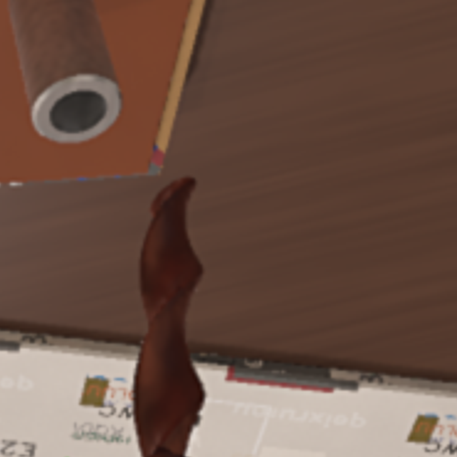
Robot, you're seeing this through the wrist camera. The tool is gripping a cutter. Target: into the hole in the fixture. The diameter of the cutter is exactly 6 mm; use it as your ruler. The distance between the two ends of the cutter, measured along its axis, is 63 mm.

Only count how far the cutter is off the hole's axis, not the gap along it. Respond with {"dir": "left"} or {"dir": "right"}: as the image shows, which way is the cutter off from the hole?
{"dir": "right"}
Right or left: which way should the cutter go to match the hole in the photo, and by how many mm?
Left, 7.0 mm
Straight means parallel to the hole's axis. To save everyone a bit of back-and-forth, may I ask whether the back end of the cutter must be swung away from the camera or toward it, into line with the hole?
Away
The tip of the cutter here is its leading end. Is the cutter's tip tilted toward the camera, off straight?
No.
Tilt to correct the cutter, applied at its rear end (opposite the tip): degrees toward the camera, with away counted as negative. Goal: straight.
-19°
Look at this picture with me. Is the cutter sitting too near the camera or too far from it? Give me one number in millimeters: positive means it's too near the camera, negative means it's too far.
+1.1 mm
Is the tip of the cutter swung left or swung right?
It's swung right.
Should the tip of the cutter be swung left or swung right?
It should be swung left.
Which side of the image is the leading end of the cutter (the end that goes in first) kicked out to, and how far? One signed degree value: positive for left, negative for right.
-12°
